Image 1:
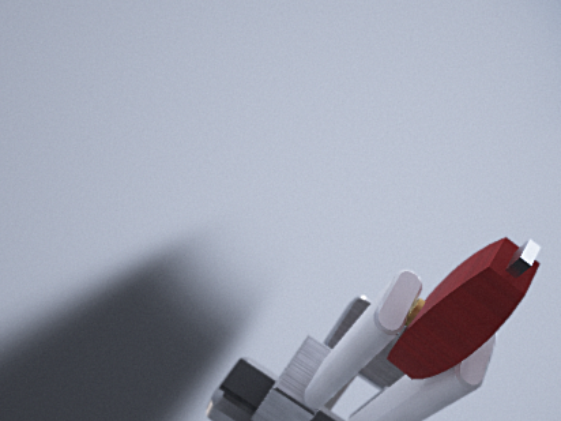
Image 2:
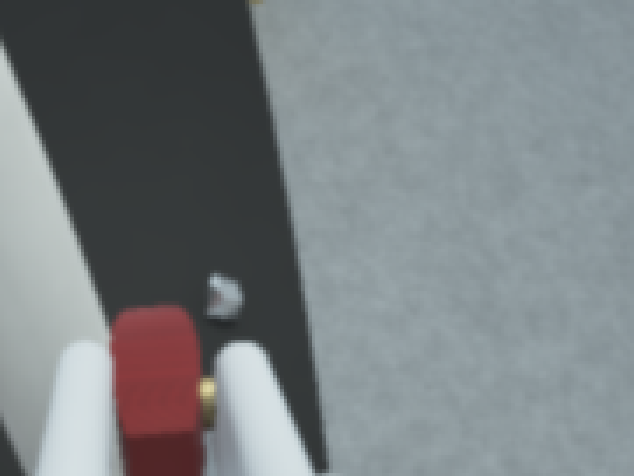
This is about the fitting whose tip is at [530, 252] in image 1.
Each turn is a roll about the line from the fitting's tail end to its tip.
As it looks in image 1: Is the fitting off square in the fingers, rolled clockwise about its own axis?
Yes
